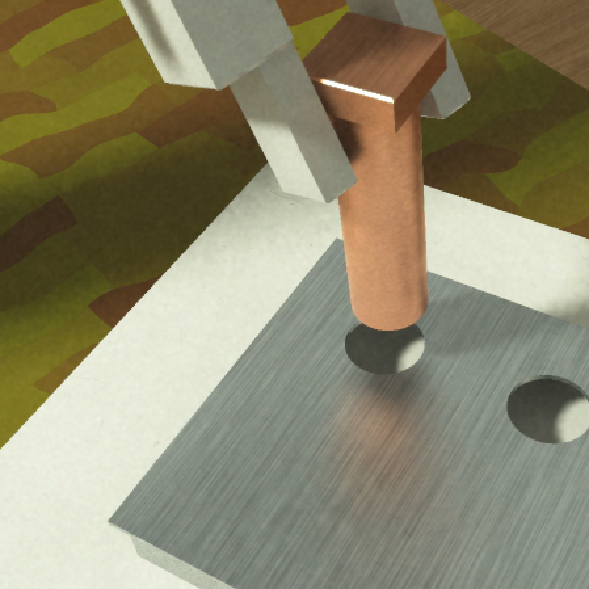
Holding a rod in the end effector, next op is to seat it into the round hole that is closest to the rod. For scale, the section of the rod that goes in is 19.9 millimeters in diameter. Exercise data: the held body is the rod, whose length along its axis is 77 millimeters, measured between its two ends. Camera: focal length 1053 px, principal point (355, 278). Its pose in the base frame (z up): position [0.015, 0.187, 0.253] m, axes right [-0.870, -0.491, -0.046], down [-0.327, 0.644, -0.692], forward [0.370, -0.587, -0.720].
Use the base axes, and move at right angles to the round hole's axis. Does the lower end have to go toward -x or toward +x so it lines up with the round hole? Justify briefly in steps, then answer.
Move to the right ≈ -1.7 mm, along [-0.87, -0.50, 0.00]
Move further from the camera ≈ -0.1 mm, along [0.50, -0.87, 0.00]
x: -1.7 × -0.87 + -0.1 × 0.5 = 1.4 mm
So: +x

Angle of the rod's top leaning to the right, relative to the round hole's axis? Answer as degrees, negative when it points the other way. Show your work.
Lower end at (389, 300)
50 mm back along its center line: (377, 152)
If it were straight, that would be at (384, 148)
The difference has a component of 7.4 px to the left
At about 4.51 px/mm, that's 7.4 / 4.51 = 1.6 mm
Its top leans asin(1.6 / 50) = 2° that way, so its lower end points to the right
So: -2

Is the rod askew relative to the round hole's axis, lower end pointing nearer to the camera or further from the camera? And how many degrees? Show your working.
Lower end at (389, 300)
50 mm back along its center line: (377, 152)
If it were straight, that would be at (384, 148)
The difference has a component of 3.8 px nearer to the camera
At about 2.87 px/mm, that's 3.8 / 2.87 = 1.3 mm
Its top leans asin(1.3 / 50) = 1° that way, so its lower end points further from the camera
So: further, 1 degree

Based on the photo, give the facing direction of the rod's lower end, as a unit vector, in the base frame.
[-0.02, -0.04, -1.00]

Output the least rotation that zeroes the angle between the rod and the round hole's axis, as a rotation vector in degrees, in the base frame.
[2, -1, 0]

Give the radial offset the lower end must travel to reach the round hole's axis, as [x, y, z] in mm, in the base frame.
[1.4, 1.0, 0.0]

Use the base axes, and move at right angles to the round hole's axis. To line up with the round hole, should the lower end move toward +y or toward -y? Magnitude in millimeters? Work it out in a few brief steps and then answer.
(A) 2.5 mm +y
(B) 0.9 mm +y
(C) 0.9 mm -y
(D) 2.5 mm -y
Move to the right ≈ -1.7 mm, along [-0.87, -0.50, 0.00]
Move further from the camera ≈ -0.1 mm, along [0.50, -0.87, 0.00]
y: -1.7 × -0.5 + -0.1 × -0.87 = 0.9 mm
So: B

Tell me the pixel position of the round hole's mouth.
(384, 342)

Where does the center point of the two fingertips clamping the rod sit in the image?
(378, 147)

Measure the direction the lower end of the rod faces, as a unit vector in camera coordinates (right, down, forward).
[0.08, 0.67, 0.74]

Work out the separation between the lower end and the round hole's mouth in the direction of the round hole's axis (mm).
16.5 mm

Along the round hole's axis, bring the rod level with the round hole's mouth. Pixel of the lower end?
(391, 342)

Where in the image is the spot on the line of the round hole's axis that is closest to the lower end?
(383, 301)
